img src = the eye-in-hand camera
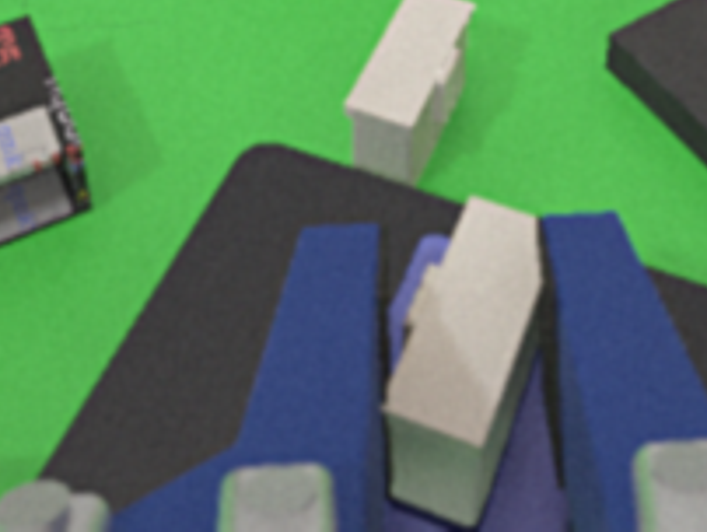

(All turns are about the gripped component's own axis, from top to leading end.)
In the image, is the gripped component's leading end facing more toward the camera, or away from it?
away
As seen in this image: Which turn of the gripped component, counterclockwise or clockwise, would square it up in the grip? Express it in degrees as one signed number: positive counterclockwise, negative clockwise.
23
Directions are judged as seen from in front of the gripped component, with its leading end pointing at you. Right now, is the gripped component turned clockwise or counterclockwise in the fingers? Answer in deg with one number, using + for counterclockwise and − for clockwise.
23
